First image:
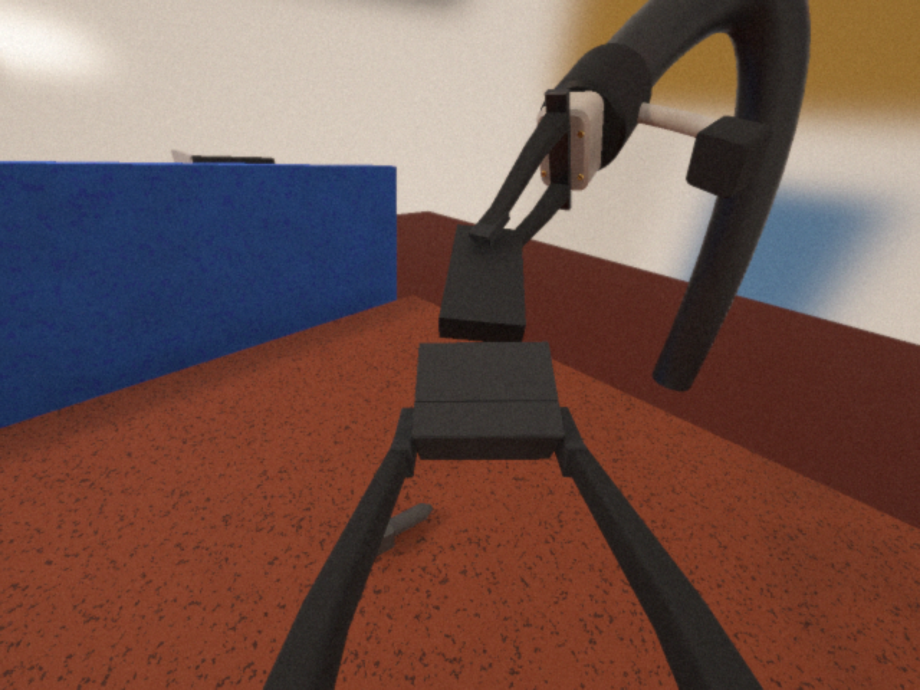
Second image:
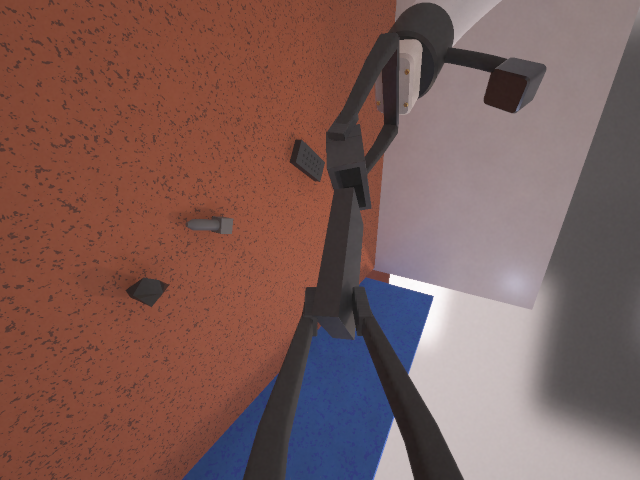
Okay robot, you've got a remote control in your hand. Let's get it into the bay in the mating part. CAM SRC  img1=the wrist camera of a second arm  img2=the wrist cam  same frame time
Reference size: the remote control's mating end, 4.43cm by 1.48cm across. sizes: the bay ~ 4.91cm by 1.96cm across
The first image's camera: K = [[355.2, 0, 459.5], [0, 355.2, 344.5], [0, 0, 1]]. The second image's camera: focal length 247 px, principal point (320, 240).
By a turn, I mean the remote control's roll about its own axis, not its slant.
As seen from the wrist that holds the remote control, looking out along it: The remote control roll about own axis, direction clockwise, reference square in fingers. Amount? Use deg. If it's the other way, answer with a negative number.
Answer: -17.0

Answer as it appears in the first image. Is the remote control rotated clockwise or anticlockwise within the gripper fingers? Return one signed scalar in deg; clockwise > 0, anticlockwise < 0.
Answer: +17.0

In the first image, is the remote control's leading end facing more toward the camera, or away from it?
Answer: toward

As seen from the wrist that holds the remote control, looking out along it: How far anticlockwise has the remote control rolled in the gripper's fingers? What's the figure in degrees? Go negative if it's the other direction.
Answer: +17.0
